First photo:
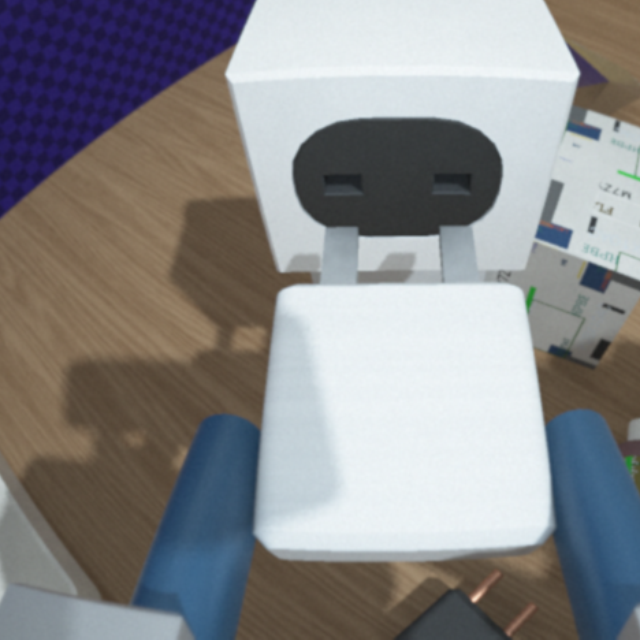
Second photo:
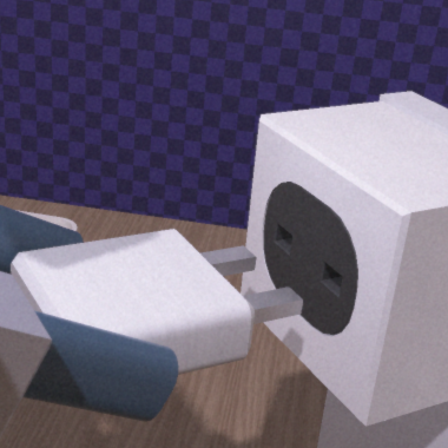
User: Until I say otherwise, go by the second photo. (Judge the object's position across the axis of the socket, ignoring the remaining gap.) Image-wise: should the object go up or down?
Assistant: Up
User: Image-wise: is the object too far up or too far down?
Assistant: Too far down
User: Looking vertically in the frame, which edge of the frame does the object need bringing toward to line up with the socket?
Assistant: The top edge
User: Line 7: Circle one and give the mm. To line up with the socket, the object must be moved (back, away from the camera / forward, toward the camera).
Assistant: Forward, toward the camera, 2.1 mm
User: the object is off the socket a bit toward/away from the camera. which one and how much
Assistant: away, 2.1 mm
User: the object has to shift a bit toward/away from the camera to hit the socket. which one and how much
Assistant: toward, 2.1 mm
